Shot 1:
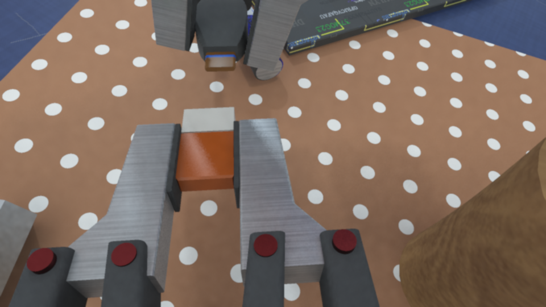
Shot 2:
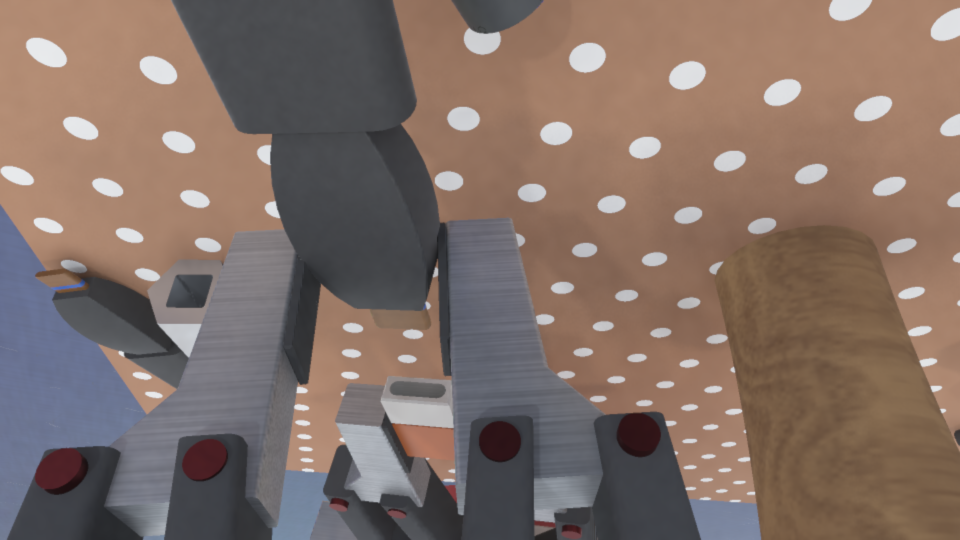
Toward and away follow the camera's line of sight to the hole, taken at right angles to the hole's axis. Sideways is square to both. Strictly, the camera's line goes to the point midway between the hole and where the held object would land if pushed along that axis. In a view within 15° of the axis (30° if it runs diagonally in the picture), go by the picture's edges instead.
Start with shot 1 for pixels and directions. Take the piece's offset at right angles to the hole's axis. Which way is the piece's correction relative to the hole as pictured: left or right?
Left

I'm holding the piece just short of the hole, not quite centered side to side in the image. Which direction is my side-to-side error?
Rightward.
